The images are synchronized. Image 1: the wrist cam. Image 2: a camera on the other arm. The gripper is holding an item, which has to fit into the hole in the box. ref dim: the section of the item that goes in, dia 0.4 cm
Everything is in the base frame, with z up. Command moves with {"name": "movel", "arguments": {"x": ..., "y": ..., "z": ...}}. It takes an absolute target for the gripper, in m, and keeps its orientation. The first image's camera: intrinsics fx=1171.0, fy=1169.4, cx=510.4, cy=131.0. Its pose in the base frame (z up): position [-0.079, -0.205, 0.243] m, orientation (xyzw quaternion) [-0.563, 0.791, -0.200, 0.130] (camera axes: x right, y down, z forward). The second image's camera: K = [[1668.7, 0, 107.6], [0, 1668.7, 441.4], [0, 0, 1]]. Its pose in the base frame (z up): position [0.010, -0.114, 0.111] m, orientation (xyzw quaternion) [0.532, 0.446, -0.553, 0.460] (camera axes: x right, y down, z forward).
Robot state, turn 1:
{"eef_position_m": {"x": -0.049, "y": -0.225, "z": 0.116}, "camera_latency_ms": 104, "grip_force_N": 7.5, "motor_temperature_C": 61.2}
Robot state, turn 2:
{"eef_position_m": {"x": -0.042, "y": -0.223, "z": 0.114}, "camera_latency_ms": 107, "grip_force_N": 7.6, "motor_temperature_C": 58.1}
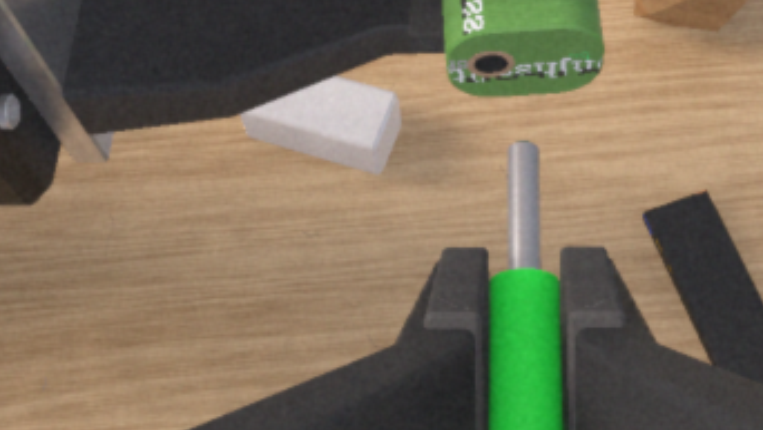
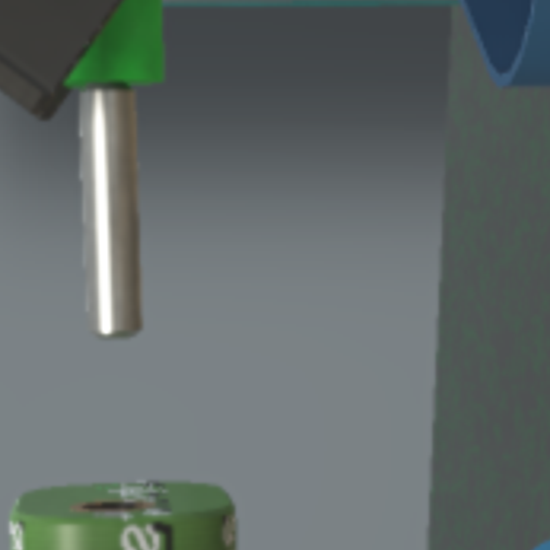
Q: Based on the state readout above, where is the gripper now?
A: {"x": -0.042, "y": -0.223, "z": 0.114}

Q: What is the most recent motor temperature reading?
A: 58.1 C

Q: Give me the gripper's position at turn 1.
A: {"x": -0.049, "y": -0.225, "z": 0.116}
